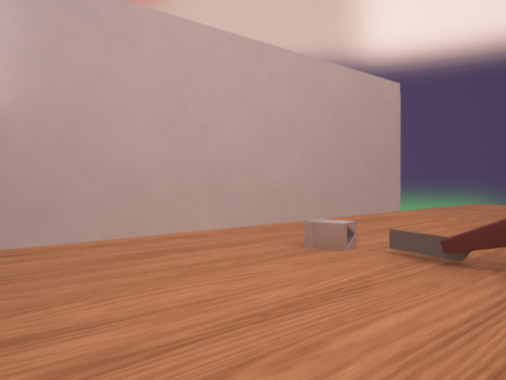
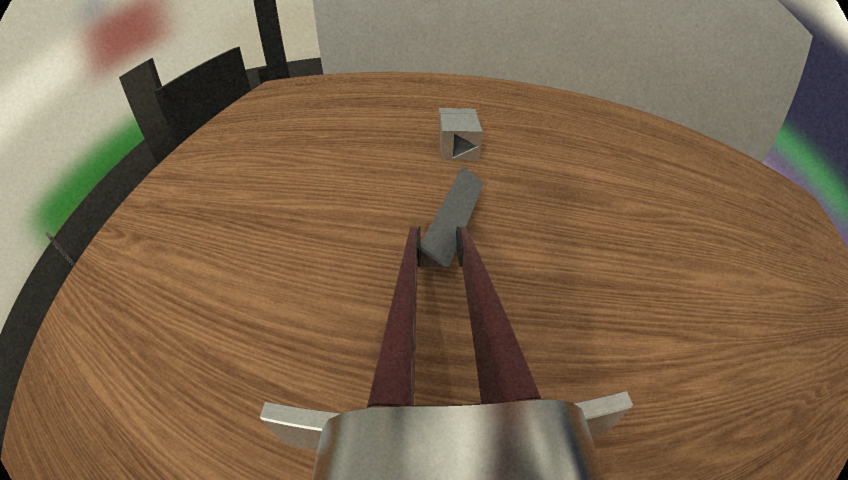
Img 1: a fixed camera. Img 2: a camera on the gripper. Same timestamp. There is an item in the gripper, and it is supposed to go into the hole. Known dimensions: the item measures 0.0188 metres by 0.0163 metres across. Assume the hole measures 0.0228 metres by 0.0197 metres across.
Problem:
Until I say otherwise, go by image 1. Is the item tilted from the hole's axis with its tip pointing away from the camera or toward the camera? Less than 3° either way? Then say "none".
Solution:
away
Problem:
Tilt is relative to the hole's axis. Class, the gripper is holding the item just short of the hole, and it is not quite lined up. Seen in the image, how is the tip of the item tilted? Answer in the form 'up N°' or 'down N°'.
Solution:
up 4°
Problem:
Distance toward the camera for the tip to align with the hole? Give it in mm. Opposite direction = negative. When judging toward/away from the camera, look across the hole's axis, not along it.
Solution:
0.9
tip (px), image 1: (392, 238)
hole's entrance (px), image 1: (350, 235)
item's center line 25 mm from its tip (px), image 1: (413, 241)
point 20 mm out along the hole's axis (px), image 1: (368, 237)
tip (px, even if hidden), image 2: (469, 177)
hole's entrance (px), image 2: (461, 146)
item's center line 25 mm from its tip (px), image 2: (458, 199)
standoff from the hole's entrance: 44.1 mm
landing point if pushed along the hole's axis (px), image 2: (462, 145)
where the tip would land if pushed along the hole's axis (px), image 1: (350, 235)
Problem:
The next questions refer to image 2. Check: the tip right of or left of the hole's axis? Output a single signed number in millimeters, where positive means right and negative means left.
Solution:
1.1
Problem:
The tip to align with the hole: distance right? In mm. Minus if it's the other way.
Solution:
-1.1
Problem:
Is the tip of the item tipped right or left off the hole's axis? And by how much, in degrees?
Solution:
22° right
